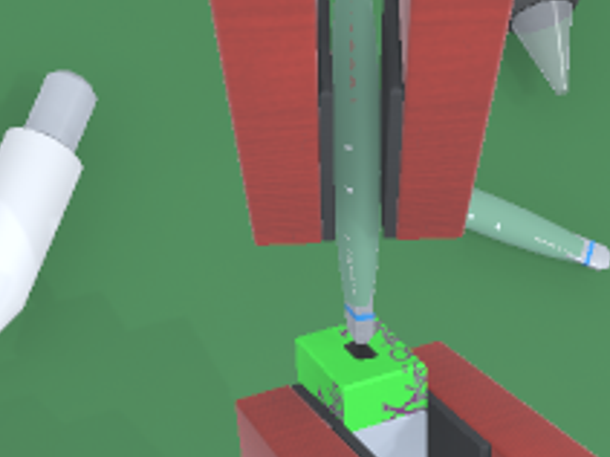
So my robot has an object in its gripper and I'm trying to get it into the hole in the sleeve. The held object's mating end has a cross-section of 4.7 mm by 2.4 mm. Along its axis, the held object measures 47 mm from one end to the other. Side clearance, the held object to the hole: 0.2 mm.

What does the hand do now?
Roll the object 3° counterclockwise, as seen from its tail end. Then guide it straight in.
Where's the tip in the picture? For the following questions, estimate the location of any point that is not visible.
(359, 338)
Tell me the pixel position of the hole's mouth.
(359, 349)
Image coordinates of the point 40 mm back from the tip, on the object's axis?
(354, 42)
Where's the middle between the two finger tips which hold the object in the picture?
(356, 195)
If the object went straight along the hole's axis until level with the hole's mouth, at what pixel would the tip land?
(359, 350)
